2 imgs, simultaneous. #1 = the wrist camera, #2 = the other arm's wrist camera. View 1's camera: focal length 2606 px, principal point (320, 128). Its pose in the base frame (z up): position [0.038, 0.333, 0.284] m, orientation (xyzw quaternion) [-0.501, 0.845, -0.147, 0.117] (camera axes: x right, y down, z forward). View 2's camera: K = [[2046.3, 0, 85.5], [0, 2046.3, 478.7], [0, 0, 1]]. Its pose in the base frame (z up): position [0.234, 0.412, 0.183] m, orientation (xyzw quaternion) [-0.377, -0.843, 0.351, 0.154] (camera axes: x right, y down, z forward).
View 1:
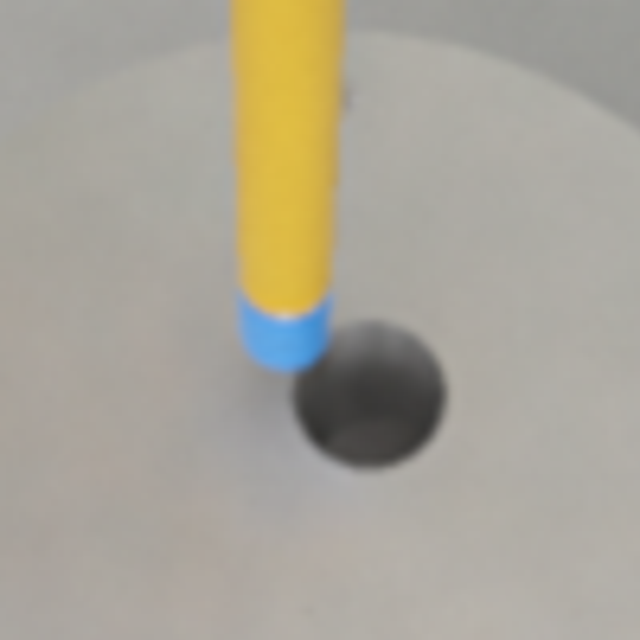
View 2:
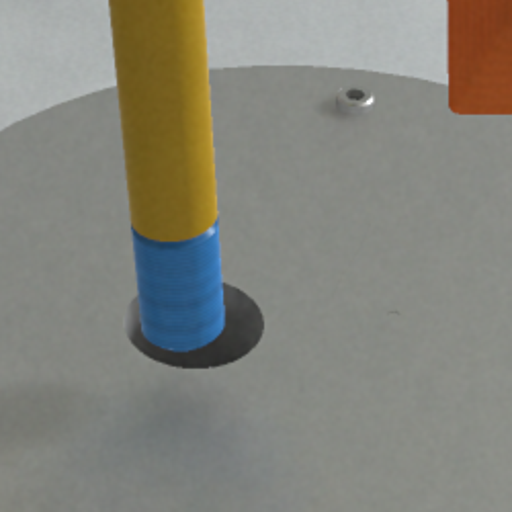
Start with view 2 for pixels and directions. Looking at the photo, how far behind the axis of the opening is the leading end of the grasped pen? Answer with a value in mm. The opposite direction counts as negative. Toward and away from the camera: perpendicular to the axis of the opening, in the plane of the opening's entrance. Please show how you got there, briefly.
View 2: leading end at (183, 330), opening at (193, 322)
View 1: leading end at (285, 331), opening at (369, 394)
Let g be the gap along the axis, d the offset away from view 2's camera, and s the offset to the right in view 2
s ≈ -1.1 mm
In view 2 it looks -0.9 mm out along the axis: 0.76 g + 0.65 d = -0.9
In view 1 it looks -7.3 mm across the axis (right is positive): 0.87 d - 0.49 s = -7.3
Solving: g = 6.5 mm, d = -9.0 mm
=> -9.0

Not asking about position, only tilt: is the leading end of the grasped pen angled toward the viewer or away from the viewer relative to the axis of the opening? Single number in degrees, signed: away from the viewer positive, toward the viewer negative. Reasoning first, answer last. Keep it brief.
If it were straight, the grasped pen would be seen about 49° from end-on
It's seen about 51° from end-on
Its top leans 51 - 49 = 2° away from the viewer, so its leading end points toward the viewer
=> -2

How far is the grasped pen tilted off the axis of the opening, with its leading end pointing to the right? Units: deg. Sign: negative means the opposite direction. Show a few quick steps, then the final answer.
Leading end at (183, 330)
30 mm back along its center line: (162, 77)
If it were straight, that would be at (192, 82)
The difference has a component of 30.4 px to the left
At about 10.88 px/mm, that's 30.4 / 10.88 = 2.8 mm
Its top leans asin(2.8 / 30) = 5° that way, so its leading end points to the right
=> +5

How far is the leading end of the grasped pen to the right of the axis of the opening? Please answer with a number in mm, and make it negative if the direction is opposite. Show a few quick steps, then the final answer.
Leading end at (183, 330), opening at (193, 322)
Gap along the axis ≈ 6.4 mm
Pushed straight in, it lands at (181, 377)
Its miss has a component of 10.0 px to the left
Scale that way ≈ 9.46 px/mm
Offset = 10.0 / 9.46 = 1.1 mm
=> -1.1

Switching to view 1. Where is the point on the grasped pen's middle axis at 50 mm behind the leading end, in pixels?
(287, 99)

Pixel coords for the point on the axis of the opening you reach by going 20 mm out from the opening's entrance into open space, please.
(362, 334)

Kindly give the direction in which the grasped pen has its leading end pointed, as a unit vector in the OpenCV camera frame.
[-0.01, 0.43, 0.90]

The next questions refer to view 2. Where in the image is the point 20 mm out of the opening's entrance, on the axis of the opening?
(200, 170)

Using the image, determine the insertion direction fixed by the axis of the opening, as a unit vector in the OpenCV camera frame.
[0.01, 0.71, 0.71]

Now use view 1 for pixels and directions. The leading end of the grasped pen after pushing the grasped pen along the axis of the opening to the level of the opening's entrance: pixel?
(289, 350)
